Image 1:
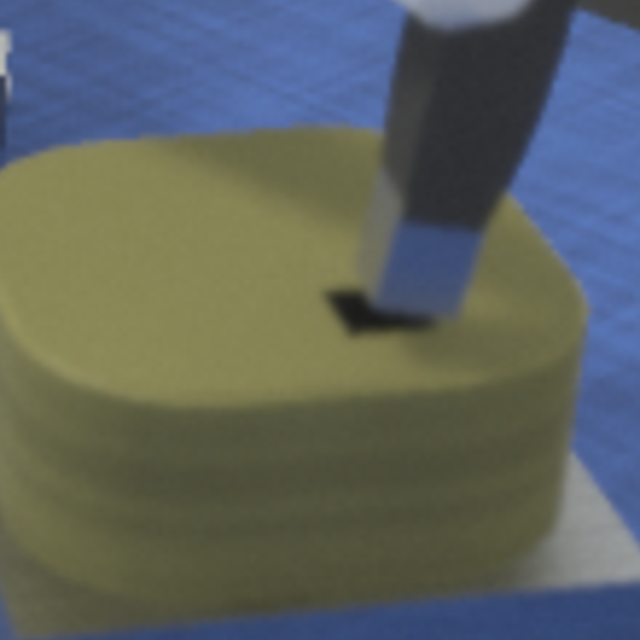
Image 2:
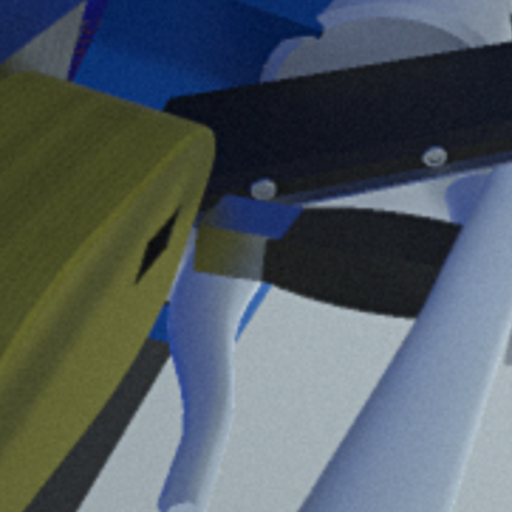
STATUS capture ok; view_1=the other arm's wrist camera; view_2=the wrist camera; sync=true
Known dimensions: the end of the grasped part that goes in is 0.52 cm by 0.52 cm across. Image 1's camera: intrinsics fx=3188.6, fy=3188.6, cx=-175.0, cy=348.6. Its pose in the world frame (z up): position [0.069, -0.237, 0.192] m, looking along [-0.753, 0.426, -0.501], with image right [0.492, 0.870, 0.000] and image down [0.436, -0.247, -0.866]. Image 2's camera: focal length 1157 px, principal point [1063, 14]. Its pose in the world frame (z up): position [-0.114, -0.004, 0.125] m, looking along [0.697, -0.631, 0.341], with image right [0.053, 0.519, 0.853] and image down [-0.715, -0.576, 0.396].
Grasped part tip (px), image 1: [403, 293]
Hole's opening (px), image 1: [380, 309]
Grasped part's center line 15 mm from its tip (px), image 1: [475, 60]
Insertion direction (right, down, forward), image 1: [0.00, 0.87, 0.50]
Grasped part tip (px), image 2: [208, 232]
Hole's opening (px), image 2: [157, 245]
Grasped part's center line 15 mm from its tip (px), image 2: [382, 261]
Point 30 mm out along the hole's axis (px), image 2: [493, 342]
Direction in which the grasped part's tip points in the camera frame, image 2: [-0.93, -0.24, -0.27]
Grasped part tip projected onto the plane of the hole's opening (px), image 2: [176, 222]
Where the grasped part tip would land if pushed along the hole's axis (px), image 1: [399, 333]
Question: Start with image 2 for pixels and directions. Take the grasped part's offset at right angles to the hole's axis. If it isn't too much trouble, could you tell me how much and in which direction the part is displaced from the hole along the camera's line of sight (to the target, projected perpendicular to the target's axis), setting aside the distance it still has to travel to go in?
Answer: 2.0 mm away from the camera
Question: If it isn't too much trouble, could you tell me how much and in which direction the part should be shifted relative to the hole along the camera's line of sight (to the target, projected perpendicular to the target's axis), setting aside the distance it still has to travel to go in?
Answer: 2.0 mm toward the camera
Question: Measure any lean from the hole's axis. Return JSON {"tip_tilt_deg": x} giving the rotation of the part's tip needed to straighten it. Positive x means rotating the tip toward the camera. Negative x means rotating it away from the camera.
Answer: {"tip_tilt_deg": 7.5}
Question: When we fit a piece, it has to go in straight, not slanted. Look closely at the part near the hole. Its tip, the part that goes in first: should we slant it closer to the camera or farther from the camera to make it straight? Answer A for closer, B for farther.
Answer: A
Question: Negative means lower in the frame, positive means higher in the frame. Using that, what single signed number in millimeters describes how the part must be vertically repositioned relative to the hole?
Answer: -2.3 mm
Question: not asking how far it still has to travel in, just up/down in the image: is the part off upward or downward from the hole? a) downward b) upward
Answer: b
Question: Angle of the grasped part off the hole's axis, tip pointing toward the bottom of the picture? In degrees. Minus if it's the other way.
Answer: 7.5
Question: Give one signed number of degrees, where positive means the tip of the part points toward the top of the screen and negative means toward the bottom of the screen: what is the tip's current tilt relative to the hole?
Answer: -7.5
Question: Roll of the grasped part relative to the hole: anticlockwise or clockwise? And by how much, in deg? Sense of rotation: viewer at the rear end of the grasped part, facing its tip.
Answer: Clockwise, 5.4°
